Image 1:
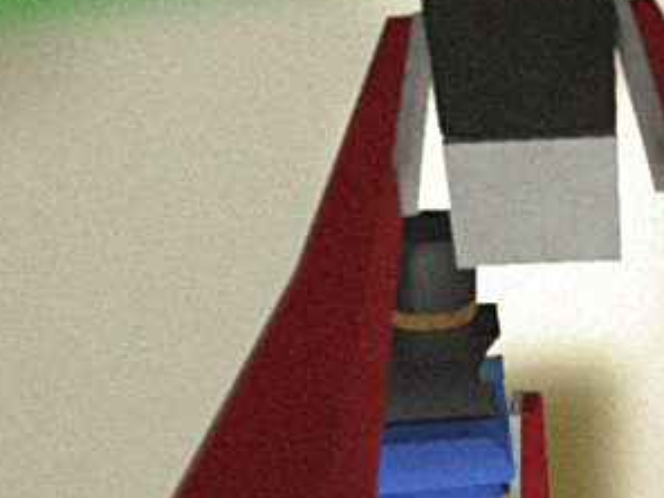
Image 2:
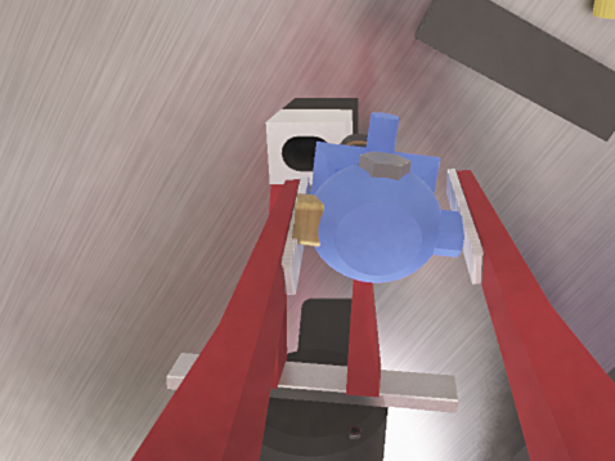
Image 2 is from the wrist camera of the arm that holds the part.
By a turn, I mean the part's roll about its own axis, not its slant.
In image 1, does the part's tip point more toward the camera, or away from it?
toward
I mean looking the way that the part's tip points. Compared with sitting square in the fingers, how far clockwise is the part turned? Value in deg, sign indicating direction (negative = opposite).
11
